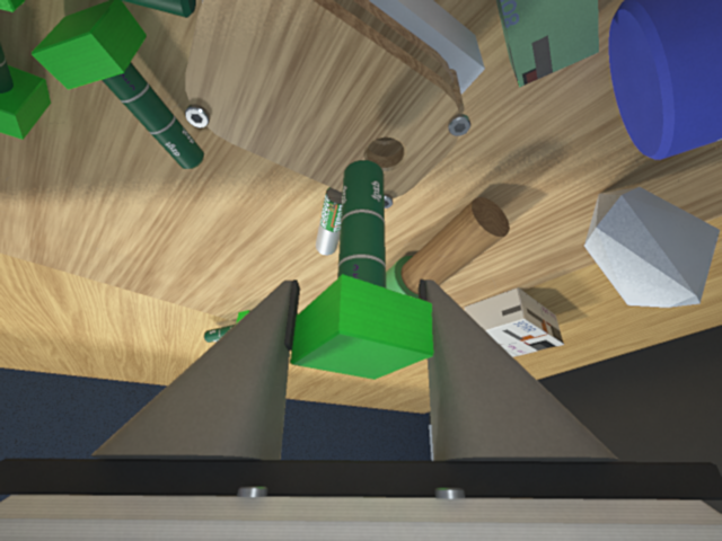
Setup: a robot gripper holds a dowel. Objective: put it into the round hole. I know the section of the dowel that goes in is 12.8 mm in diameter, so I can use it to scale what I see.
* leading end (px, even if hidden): (363, 171)
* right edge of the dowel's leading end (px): (378, 171)
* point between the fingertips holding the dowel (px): (358, 283)
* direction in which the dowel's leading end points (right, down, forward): [0.01, -0.85, 0.52]
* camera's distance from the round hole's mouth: 13.0 cm
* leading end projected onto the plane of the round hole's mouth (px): (364, 148)

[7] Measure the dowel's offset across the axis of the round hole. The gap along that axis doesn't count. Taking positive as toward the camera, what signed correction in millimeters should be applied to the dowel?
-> -2.6 mm
